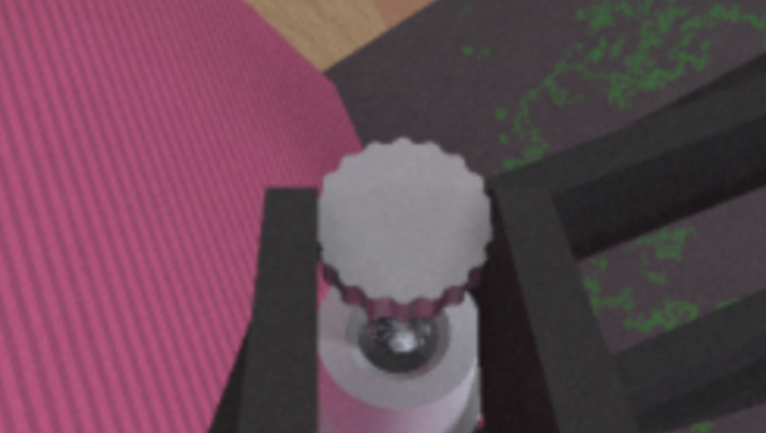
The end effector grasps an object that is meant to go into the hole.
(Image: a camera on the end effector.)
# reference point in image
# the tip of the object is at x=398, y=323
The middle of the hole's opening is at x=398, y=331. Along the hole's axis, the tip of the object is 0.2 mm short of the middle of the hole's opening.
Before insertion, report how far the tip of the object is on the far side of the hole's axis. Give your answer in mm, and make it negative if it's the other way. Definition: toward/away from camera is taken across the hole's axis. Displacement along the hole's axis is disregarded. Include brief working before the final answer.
Tip at x=398, y=323, hole at x=398, y=331
Gap along the axis ≈ 0.2 mm
Pushed straight in, it lands at x=398, y=324
Its miss has a component of 7.2 px to the far side
Scale that way ≈ 10.24 px/mm
Offset = 7.2 / 10.24 = 0.7 mm
Answer: 0.7
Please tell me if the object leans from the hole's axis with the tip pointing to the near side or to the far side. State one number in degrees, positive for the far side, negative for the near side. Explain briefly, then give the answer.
Tip at x=398, y=323
20 mm back along its center line: x=402, y=227
If it were straight, that would be at x=407, y=227
The difference has a component of 0.6 px to the far side
At about 11.38 px/mm, that's 0.6 / 11.38 = 0.1 mm
Its back end leans asin(0.1 / 20) = 0° that way
Answer: 0
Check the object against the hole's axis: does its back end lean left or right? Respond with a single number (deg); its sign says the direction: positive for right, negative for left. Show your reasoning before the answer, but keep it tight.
Tip at x=398, y=323
20 mm back along its center line: x=402, y=227
If it were straight, that would be at x=407, y=227
The difference has a component of 4.3 px left
At about 12.63 px/mm, that's 4.3 / 12.63 = 0.3 mm
Its back end leans asin(0.3 / 20) = 1° that way, so its tip points right
Answer: -1
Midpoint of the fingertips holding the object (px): x=398, y=268
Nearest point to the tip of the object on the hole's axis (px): x=398, y=330
